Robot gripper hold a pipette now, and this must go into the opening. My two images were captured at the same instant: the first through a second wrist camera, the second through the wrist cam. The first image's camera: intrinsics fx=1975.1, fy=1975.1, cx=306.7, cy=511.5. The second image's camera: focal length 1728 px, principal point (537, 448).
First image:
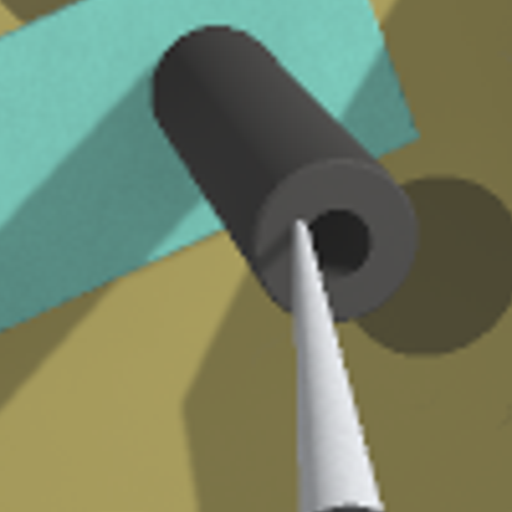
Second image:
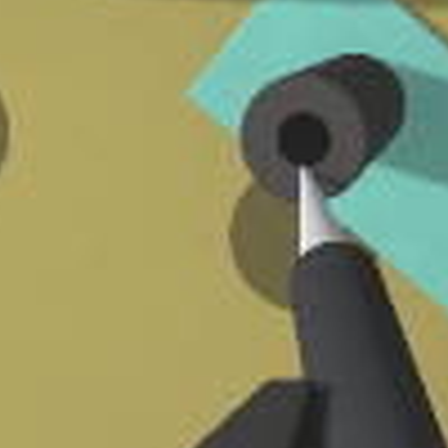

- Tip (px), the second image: (304, 172)
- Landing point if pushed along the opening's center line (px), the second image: (304, 172)
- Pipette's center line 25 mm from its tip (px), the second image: (317, 219)
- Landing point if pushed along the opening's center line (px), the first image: (299, 226)
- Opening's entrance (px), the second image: (303, 139)
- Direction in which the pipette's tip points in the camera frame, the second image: [-0.18, -0.34, 0.92]
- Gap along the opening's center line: 0.3 mm
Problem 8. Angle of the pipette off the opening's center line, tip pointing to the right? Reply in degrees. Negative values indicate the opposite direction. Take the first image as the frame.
9
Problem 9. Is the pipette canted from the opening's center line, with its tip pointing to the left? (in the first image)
No
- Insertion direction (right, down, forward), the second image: [0.00, -0.26, 0.97]
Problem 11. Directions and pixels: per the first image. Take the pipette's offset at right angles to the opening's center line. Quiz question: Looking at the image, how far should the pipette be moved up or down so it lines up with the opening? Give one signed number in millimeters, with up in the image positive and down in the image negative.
-1.8 mm
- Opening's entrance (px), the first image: (336, 244)
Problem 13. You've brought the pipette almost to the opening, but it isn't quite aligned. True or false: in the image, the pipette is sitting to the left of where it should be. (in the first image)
True
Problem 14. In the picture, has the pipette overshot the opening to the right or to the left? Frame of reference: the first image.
It has overshot to the left.
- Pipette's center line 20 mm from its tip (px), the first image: (314, 332)
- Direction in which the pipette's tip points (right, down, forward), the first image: [-0.06, -0.53, 0.85]
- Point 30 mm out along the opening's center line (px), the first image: (432, 364)
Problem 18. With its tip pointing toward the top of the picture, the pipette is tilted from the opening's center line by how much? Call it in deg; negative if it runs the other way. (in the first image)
7
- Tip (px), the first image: (299, 227)
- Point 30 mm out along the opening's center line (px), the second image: (263, 166)
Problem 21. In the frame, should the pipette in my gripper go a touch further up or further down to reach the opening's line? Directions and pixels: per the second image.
up
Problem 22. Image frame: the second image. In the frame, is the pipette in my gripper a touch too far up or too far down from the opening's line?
down
